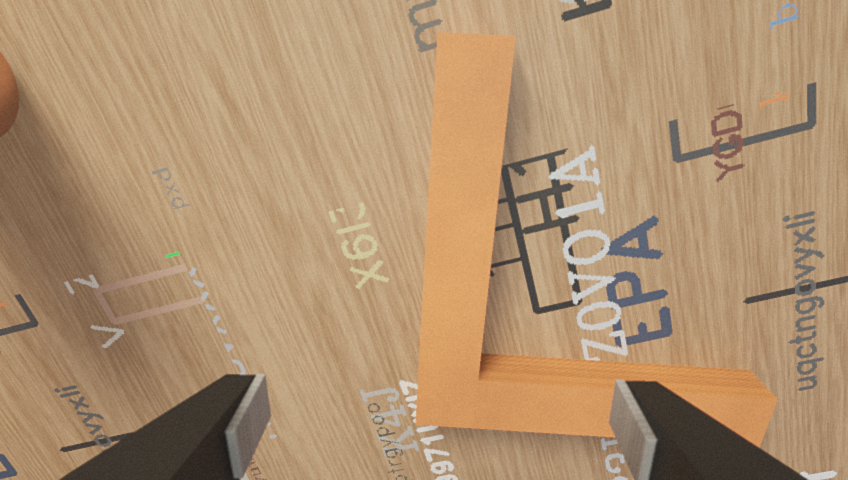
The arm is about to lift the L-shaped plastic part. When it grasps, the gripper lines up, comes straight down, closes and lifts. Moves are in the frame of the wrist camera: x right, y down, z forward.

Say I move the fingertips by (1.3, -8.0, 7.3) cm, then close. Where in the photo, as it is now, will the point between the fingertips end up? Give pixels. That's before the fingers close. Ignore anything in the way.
(465, 135)

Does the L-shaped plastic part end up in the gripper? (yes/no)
yes

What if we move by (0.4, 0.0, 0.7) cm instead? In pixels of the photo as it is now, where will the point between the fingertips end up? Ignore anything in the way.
(451, 388)

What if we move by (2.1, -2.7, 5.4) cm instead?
(492, 272)
